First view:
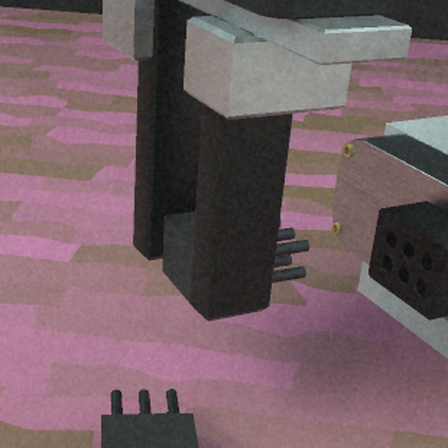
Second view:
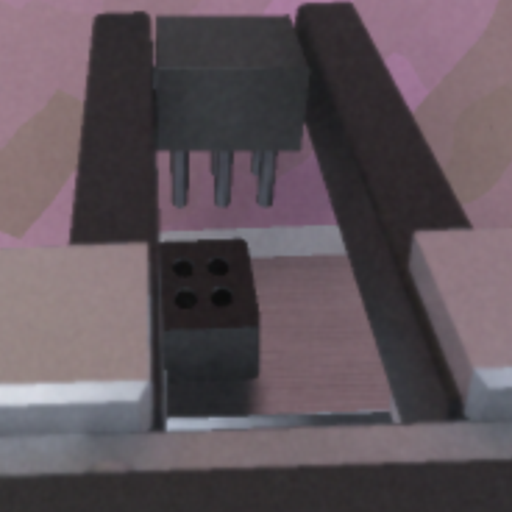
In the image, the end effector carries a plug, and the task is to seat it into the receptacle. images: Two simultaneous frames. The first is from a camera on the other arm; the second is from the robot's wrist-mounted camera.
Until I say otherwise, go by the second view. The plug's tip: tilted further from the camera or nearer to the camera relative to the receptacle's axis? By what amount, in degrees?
0°
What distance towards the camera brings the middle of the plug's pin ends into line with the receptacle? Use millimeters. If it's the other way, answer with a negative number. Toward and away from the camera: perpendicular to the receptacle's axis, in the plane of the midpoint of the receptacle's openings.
-8
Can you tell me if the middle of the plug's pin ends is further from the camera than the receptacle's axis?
no
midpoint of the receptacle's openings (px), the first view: [405, 263]
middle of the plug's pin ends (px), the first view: [290, 246]
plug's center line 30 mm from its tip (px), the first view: [192, 261]
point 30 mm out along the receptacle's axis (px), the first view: [319, 280]
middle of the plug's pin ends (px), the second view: [219, 186]
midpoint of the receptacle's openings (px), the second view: [184, 282]
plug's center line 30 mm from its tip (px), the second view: [227, 55]
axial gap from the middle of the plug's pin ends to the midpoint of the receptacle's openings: 36 mm
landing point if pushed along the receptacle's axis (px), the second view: [221, 313]
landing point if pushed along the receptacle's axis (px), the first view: [394, 227]
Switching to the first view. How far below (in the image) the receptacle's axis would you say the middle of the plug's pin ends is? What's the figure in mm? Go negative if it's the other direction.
-11
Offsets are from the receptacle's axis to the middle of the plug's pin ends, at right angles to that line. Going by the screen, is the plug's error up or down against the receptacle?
The error is up on the screen.
